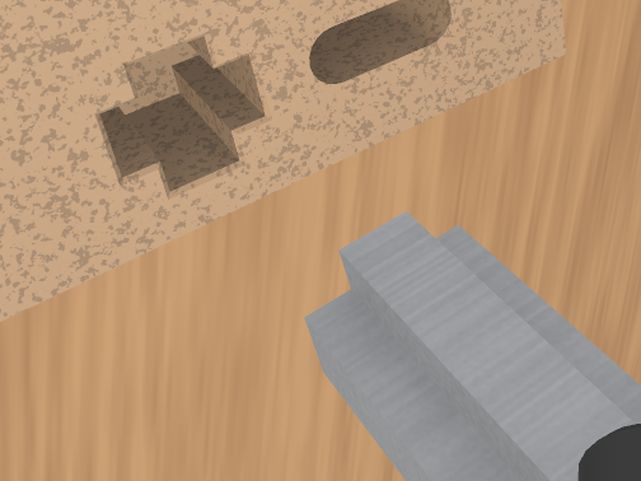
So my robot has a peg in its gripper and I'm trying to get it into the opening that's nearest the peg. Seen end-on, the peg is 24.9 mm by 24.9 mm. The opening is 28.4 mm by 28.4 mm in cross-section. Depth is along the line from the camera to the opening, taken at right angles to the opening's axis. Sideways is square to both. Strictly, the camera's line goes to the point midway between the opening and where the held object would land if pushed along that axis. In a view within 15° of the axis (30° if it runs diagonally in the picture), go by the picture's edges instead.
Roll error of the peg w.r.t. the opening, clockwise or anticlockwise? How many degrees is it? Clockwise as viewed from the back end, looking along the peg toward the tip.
3 deg anticlockwise

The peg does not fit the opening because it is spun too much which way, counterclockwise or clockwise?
counterclockwise

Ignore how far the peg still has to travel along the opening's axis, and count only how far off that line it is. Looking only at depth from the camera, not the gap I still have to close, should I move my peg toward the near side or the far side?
Toward the near side.

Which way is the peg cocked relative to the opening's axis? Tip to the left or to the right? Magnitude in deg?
0 deg

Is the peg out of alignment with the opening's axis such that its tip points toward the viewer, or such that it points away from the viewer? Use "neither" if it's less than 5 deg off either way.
neither

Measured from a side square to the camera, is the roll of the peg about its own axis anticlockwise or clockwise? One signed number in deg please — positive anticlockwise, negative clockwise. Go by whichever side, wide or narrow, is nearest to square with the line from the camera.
-19
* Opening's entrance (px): x=188, y=116
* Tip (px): x=392, y=296
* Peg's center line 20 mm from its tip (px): x=469, y=379
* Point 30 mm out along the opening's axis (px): x=250, y=188
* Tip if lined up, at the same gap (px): x=356, y=310
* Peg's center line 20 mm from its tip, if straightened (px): x=469, y=379
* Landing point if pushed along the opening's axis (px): x=218, y=110
